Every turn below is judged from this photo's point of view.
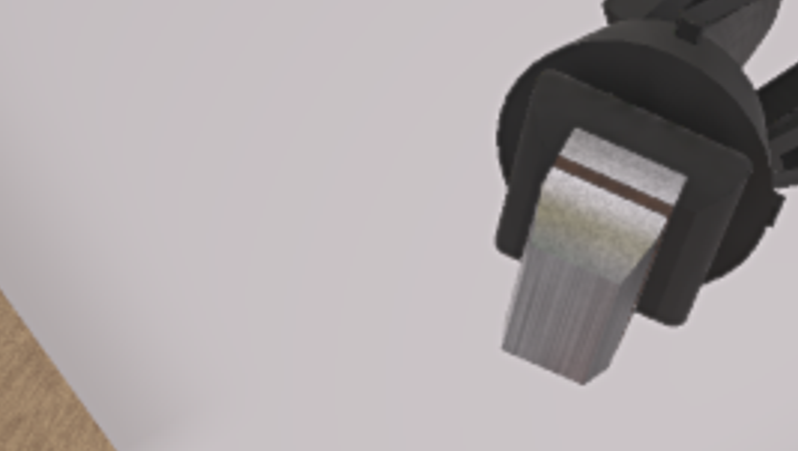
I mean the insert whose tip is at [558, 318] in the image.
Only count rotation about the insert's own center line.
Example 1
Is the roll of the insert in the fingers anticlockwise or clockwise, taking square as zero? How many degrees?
30 degrees clockwise
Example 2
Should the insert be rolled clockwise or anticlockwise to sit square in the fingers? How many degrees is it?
30 degrees anticlockwise
